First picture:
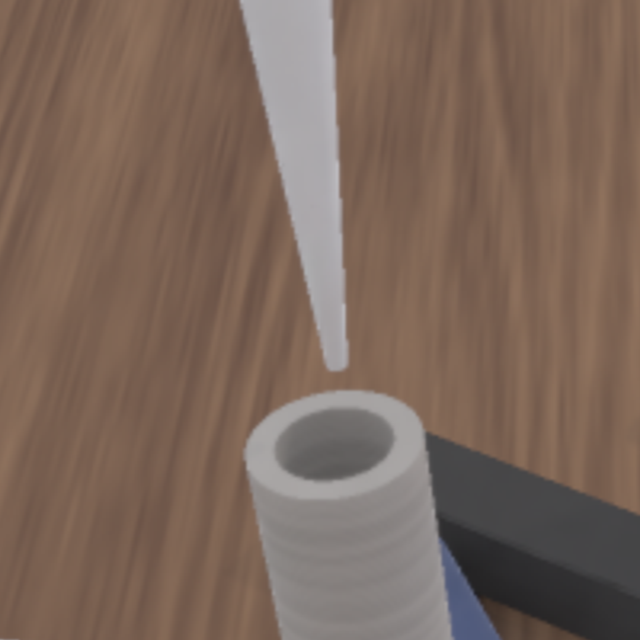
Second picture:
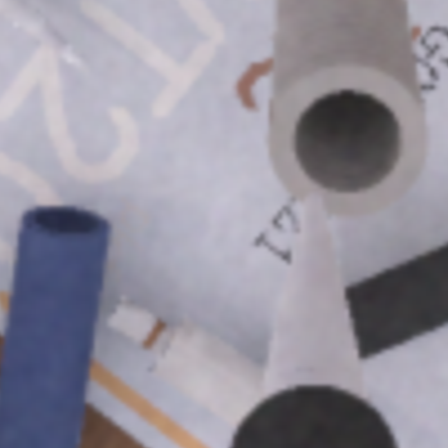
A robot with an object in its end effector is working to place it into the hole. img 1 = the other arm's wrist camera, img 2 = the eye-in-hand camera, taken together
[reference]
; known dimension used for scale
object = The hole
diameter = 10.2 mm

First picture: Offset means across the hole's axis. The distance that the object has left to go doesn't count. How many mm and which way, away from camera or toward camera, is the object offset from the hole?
5 mm away from the camera.
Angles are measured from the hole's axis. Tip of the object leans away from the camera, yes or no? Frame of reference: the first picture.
Yes
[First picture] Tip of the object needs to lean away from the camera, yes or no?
No
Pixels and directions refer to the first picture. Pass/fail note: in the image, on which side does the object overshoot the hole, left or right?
Right
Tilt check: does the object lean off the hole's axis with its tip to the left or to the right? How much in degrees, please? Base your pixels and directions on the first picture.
Left, 1°
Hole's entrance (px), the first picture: (334, 443)
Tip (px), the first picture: (336, 364)
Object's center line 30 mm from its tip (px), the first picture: (292, 45)
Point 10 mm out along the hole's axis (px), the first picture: (317, 344)
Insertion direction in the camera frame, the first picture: [0.11, 0.74, 0.66]
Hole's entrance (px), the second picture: (347, 141)
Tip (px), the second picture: (314, 202)
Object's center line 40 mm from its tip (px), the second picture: (313, 395)
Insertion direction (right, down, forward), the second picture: [0.00, -0.22, 0.98]
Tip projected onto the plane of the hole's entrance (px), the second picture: (314, 184)
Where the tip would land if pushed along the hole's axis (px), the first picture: (343, 405)
